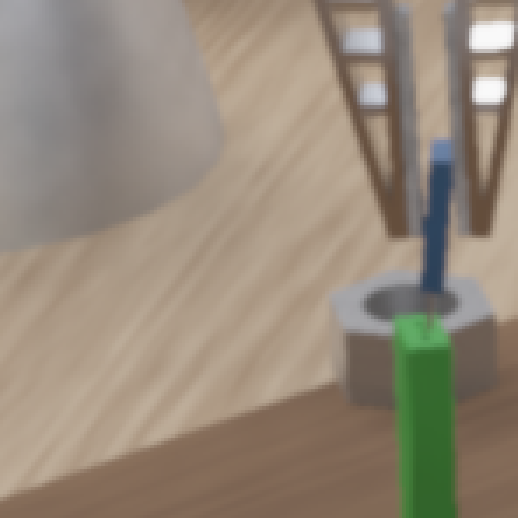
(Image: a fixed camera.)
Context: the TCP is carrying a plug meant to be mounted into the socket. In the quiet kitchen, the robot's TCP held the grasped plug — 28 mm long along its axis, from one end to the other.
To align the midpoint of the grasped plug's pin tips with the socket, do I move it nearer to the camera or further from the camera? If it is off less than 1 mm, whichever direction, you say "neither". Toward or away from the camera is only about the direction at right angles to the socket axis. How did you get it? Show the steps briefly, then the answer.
Tip at [430, 322], socket at [422, 330]
Gap along the axis ≈ 3.0 mm
Pushed straight in, it lands at [431, 341]
Its miss has a component of 10.9 px nearer to the camera
Scale that way ≈ 2.88 px/mm
Offset = 10.9 / 2.88 = 3.8 mm
Answer: further
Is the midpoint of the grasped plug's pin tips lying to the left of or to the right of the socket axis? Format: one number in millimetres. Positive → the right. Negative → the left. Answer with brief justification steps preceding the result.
Tip at [430, 322], socket at [422, 330]
Gap along the axis ≈ 3.0 mm
Pushed straight in, it lands at [431, 341]
Its miss has a component of 8.2 px to the right
Scale that way ≈ 6.83 px/mm
Offset = 8.2 / 6.83 = 1.2 mm
Answer: 1.2
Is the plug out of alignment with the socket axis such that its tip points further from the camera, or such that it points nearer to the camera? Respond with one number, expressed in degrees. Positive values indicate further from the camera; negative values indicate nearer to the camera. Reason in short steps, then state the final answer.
Tip at [430, 322]
20 mm back along its center line: [439, 197]
If it were straight, that would be at [426, 194]
The difference has a component of 2.3 px nearer to the camera
At about 2.67 px/mm, that's 2.3 / 2.67 = 0.9 mm
Its top leans asin(0.9 / 20) = 3° that way, so its tip points further from the camera
Answer: 3
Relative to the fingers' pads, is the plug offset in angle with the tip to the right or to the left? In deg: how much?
left, 7 deg
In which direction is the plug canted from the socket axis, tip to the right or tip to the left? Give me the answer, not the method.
left
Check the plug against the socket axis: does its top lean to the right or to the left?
right
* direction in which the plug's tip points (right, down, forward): [-0.05, 0.94, 0.33]
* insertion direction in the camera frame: [0.05, 0.96, 0.29]
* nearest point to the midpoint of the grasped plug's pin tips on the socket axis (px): [421, 311]
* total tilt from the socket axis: 6 deg
